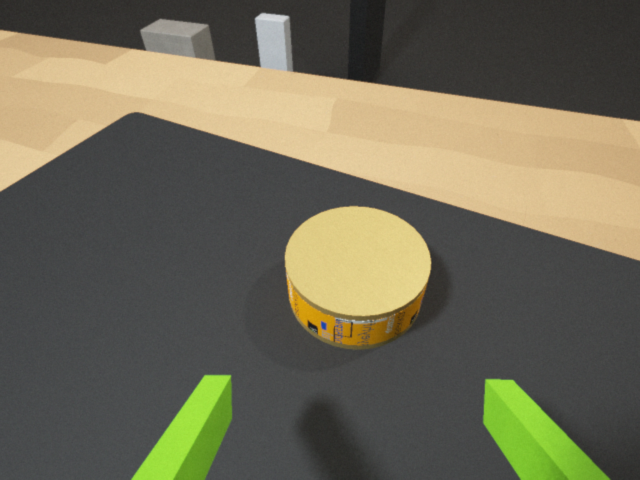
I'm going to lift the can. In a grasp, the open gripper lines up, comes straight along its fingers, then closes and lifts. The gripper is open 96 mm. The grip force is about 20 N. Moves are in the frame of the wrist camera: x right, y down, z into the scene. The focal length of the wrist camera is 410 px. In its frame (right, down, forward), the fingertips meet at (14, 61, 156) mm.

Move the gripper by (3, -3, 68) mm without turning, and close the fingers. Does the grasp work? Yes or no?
No
